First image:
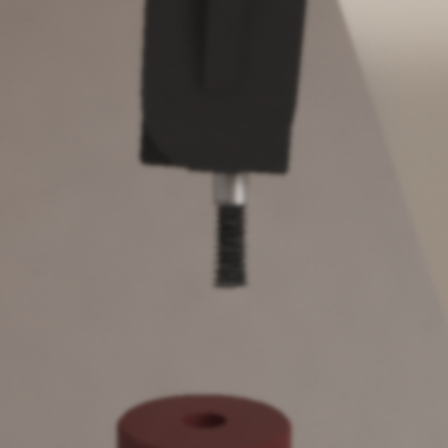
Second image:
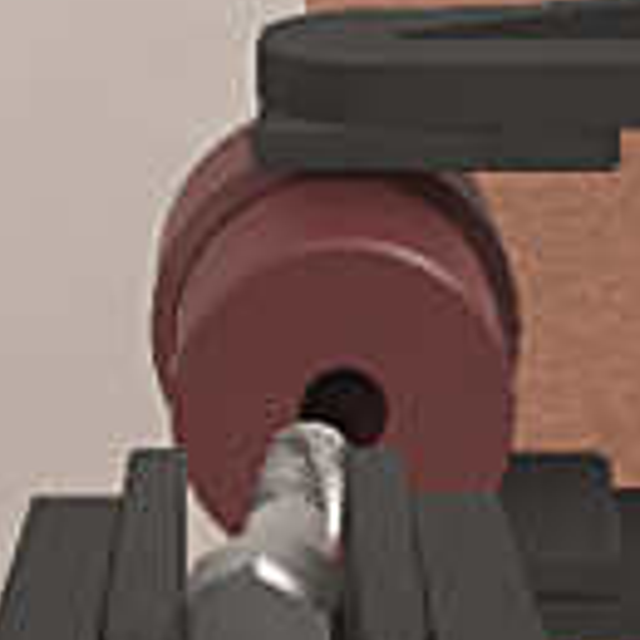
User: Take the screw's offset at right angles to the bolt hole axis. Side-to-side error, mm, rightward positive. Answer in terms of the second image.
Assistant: -1.7 mm
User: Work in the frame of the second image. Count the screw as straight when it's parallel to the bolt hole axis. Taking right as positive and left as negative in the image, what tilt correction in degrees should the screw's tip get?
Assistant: -7°
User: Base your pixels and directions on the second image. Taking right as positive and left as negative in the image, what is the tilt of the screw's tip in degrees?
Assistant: 7°
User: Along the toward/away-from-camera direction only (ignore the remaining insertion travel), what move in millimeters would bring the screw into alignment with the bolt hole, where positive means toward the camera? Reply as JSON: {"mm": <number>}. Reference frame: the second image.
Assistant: {"mm": -2.7}
